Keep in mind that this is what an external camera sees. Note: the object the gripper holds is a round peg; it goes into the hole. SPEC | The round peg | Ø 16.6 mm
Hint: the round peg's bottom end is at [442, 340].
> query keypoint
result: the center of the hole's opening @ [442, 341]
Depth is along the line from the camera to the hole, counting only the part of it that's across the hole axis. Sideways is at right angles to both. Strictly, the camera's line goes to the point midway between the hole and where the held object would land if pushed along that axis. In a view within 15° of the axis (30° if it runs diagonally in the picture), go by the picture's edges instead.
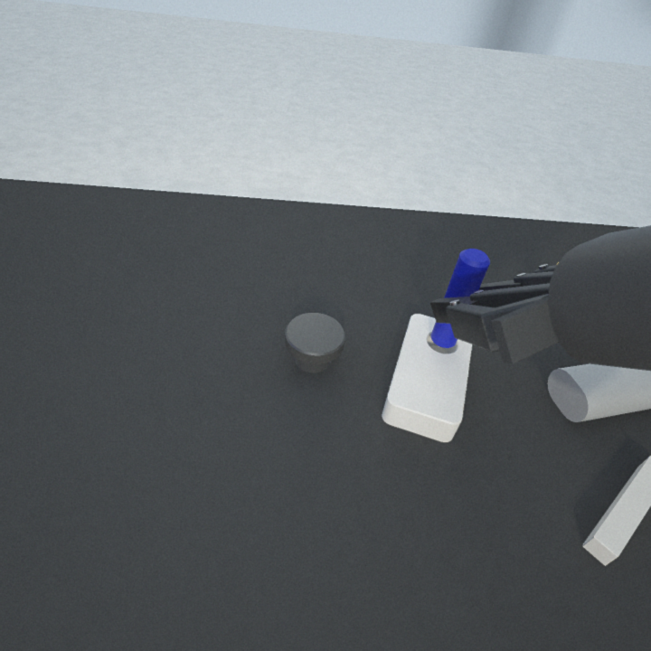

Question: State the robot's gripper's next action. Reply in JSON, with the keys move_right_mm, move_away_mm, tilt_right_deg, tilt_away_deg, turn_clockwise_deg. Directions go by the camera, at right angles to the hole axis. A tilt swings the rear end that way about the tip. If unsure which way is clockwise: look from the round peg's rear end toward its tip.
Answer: {"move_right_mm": 0.1, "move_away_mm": -0.1, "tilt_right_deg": 0, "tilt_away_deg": 0, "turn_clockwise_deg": 0}
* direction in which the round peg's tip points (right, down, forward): [-0.10, 0.72, 0.69]
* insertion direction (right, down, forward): [-0.10, 0.72, 0.69]
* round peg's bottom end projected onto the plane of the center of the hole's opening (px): [442, 341]
